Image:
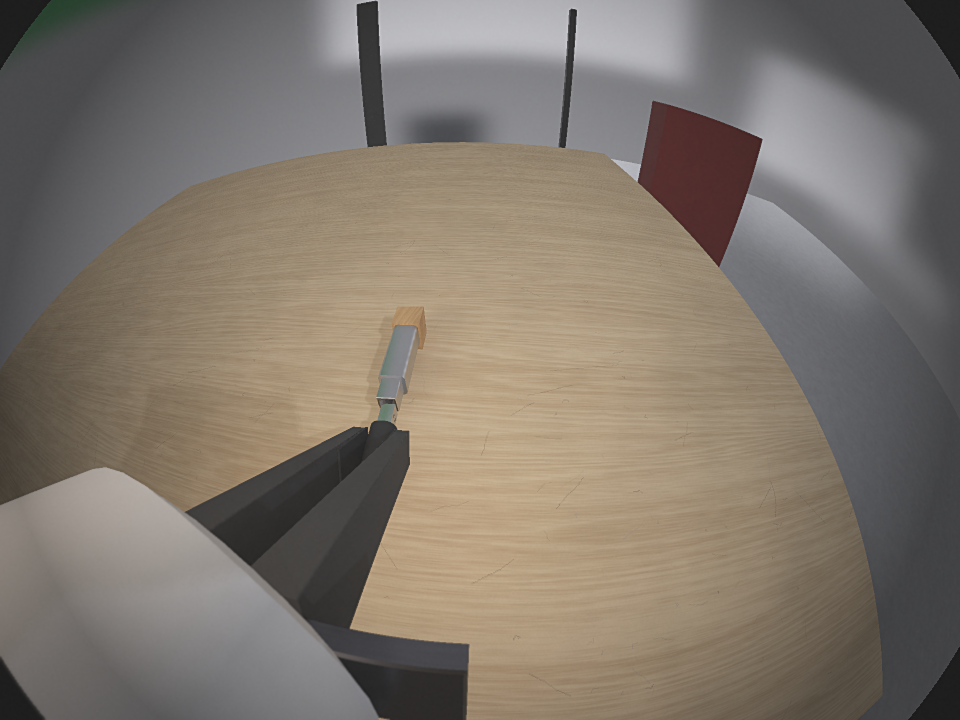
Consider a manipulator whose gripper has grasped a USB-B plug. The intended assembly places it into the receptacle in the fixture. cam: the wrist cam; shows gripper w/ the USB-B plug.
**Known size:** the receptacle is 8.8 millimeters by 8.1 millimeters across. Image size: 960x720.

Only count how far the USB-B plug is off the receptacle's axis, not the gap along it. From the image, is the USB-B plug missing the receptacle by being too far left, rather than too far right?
No
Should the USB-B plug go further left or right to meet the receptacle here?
left
